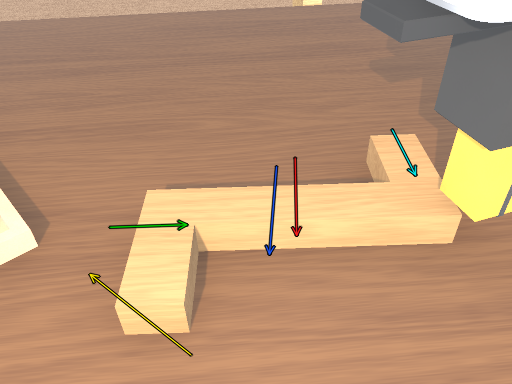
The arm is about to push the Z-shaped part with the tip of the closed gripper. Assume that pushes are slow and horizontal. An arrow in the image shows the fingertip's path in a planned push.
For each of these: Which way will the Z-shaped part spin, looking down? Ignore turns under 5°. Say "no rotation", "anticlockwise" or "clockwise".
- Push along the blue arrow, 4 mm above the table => anticlockwise
